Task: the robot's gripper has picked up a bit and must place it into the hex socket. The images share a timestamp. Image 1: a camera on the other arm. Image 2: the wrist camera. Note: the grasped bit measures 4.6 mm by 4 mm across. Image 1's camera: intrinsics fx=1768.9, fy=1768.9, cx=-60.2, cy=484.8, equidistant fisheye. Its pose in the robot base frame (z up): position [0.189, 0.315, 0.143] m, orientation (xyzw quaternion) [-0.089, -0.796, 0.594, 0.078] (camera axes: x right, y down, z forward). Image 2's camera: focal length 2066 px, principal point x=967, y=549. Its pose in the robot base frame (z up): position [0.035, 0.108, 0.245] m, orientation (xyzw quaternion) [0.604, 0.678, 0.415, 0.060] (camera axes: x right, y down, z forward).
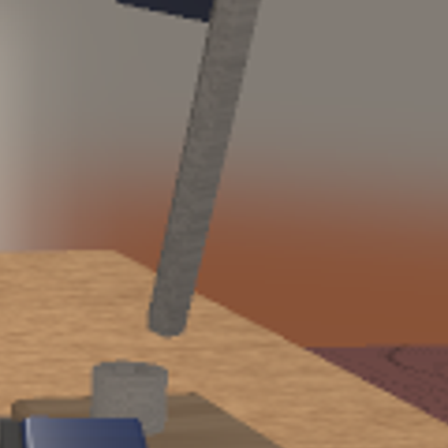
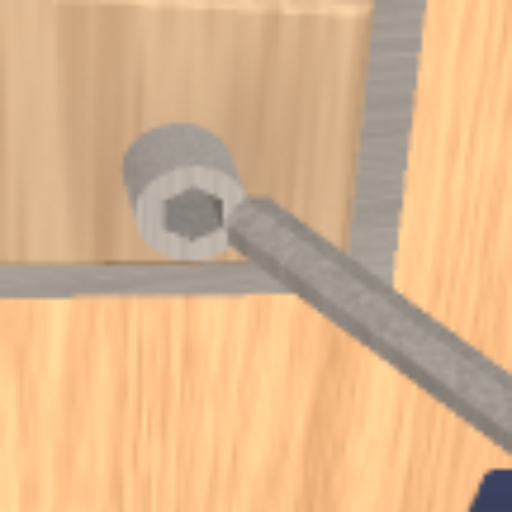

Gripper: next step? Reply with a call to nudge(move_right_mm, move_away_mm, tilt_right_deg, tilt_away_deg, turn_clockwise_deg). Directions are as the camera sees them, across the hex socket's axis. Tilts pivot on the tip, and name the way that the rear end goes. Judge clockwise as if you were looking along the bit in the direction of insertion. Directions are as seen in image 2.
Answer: nudge(-3.5, 1.8, -27, -13, 15)
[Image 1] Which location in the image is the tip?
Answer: x=165, y=326
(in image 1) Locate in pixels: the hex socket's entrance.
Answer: x=129, y=369
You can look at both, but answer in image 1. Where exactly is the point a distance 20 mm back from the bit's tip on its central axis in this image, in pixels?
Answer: x=198, y=179
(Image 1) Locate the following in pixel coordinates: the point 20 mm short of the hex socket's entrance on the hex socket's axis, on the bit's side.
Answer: x=137, y=189
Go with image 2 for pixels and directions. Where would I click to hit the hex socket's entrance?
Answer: x=193, y=214
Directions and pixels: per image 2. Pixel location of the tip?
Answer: x=245, y=218
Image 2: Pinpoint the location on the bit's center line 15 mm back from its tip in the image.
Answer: x=385, y=322
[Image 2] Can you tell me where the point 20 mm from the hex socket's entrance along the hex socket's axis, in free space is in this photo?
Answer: x=243, y=364
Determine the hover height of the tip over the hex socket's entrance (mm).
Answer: 5.3
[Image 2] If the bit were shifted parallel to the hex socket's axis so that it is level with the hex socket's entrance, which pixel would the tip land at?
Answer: x=232, y=182
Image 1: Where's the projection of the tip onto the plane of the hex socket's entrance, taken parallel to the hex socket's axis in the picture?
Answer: x=162, y=373
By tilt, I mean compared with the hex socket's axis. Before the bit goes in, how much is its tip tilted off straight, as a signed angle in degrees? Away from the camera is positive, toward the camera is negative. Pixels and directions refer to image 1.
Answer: +28.9°
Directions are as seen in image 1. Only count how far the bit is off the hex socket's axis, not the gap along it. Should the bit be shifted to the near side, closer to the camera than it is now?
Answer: No
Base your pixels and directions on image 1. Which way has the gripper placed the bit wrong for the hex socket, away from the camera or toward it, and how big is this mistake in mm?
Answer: Toward the camera, 1.5 mm.
